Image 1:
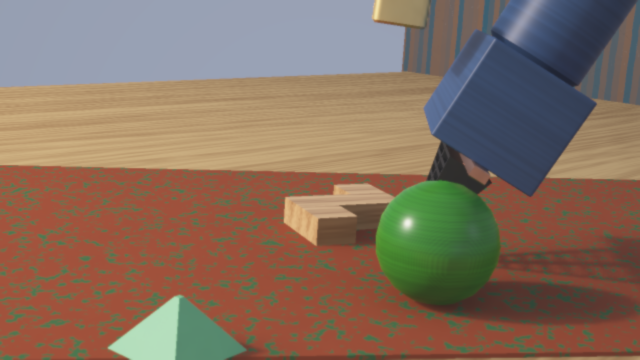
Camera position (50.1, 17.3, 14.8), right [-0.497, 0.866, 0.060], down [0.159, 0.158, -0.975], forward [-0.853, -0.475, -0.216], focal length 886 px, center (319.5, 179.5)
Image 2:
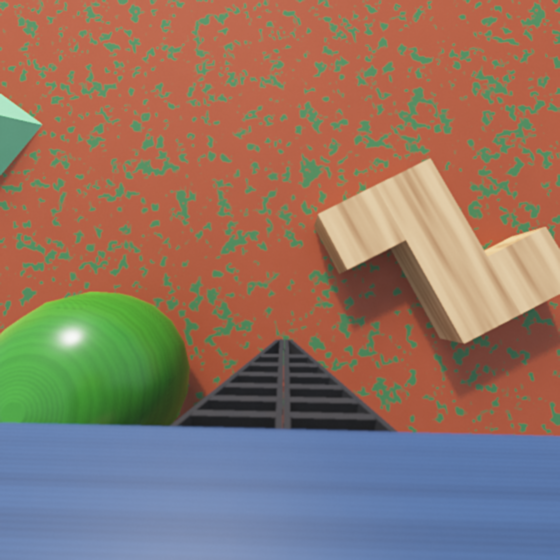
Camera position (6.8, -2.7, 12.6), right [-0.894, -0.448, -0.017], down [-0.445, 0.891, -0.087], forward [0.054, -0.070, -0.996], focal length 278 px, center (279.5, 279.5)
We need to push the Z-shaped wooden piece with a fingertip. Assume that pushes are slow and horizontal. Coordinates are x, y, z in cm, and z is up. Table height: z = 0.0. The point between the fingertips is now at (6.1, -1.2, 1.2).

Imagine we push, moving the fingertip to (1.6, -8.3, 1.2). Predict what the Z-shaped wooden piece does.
It slides along with almost no turn.
